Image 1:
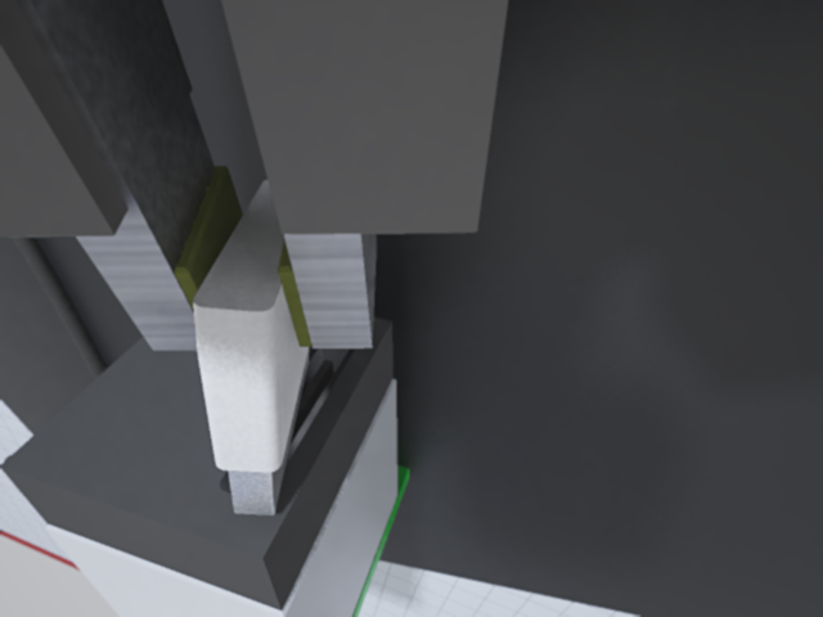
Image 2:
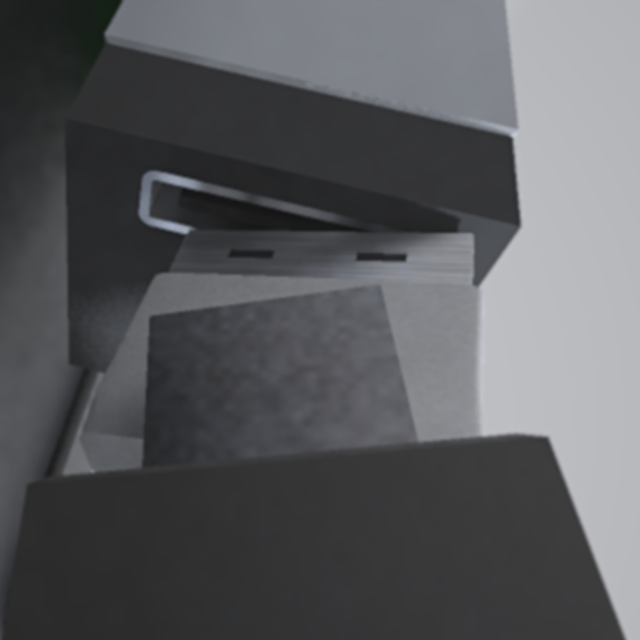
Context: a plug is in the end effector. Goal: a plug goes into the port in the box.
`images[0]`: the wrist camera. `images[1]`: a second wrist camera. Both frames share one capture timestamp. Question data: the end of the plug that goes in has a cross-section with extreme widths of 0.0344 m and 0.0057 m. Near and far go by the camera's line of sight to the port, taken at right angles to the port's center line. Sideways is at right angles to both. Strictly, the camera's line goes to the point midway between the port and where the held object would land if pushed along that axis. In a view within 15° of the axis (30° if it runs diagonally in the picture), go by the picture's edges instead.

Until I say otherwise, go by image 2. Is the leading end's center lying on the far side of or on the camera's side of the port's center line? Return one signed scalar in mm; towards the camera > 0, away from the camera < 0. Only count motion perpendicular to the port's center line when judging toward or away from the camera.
-1.3
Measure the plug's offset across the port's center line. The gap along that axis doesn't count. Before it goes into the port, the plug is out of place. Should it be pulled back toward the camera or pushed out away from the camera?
Pulled back
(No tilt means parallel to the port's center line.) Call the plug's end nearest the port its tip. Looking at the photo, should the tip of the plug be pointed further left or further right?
It should be pointed further left.
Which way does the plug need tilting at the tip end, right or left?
Left
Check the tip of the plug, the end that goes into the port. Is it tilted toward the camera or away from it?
Away from it
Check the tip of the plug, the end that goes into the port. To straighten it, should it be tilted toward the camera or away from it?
Toward the camera
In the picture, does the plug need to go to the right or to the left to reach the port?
It needs to go to the left.
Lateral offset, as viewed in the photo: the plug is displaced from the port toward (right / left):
Right
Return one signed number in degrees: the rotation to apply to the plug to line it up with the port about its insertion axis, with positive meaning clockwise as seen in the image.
18.5
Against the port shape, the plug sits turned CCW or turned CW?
CCW
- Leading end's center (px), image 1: (277, 424)
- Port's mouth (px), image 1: (296, 407)
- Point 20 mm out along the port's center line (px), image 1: (279, 322)
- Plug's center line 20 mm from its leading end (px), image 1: (272, 332)
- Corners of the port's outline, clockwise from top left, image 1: (322, 342), (349, 349), (260, 494), (226, 484)
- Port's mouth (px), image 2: (282, 230)
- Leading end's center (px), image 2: (321, 250)
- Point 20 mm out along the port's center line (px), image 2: (258, 348)
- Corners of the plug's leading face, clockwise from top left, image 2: (188, 228), (474, 232), (467, 274), (194, 265)
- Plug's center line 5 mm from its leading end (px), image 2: (315, 274)
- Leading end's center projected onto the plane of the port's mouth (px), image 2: (322, 243)
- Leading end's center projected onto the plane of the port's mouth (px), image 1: (278, 429)
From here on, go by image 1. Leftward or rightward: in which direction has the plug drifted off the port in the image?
Leftward
